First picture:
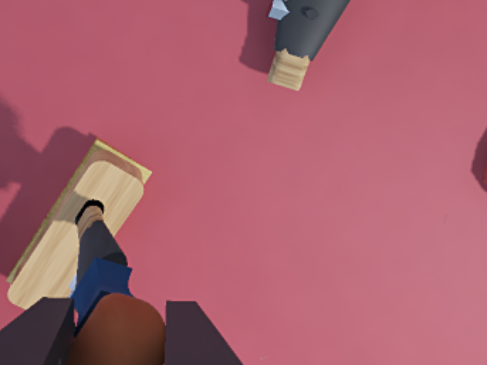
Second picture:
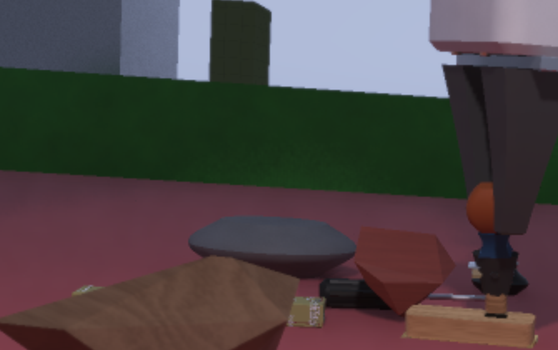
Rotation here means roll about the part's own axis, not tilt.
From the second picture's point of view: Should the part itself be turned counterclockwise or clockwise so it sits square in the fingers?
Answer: Counterclockwise
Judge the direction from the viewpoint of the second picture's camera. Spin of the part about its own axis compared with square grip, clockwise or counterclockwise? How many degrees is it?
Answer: Clockwise, 30 deg
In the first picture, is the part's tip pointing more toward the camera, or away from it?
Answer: Away
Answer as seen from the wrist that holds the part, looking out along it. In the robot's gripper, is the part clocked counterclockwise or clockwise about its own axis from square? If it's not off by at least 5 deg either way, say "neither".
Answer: Clockwise
